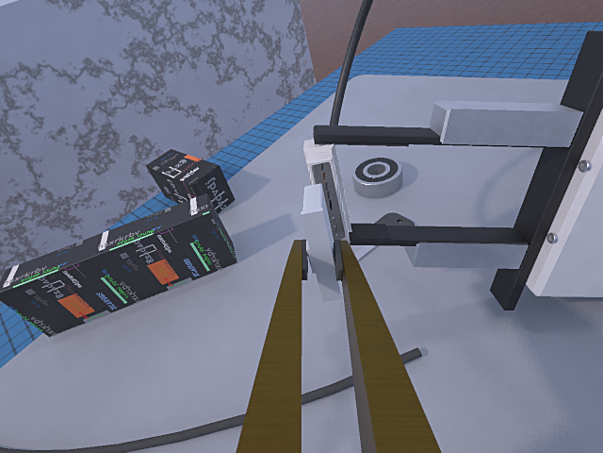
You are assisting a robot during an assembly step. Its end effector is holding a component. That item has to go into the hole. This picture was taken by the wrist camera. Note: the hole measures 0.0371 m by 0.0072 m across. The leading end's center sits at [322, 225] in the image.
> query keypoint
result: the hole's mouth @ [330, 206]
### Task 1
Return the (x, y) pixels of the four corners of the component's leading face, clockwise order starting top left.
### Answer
[304, 186], [321, 182], [338, 260], [322, 262]

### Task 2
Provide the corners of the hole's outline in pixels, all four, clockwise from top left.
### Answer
[310, 165], [329, 161], [346, 242], [330, 245]

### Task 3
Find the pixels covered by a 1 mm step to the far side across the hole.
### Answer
2.2

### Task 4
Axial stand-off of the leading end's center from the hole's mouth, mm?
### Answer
3.8 mm

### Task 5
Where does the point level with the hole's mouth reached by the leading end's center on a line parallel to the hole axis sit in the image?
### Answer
[322, 220]

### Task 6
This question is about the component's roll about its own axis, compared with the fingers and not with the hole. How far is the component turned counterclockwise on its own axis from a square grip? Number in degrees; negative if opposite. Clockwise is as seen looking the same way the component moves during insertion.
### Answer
14

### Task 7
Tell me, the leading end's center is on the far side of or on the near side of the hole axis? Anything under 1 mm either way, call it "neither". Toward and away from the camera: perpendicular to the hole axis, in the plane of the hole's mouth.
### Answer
Far side

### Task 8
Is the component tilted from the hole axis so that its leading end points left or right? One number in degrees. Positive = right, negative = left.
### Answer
0
